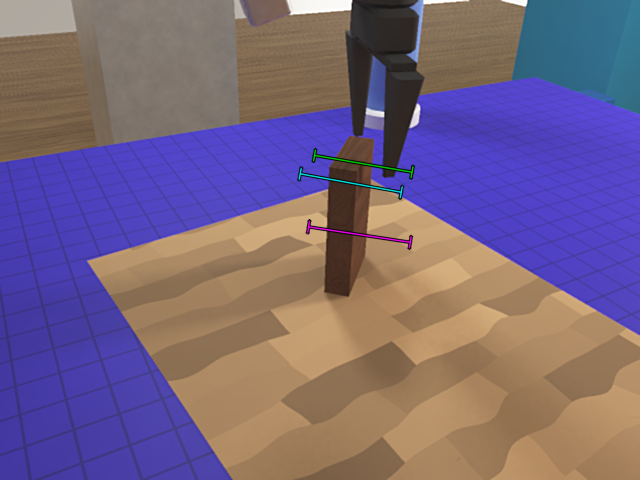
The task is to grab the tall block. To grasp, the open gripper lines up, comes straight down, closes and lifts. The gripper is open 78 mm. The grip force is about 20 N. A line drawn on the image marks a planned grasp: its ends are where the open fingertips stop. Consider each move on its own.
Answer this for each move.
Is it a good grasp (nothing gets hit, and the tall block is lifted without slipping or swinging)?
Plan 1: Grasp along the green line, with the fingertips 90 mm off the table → Yes
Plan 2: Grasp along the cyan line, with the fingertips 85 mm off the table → Yes
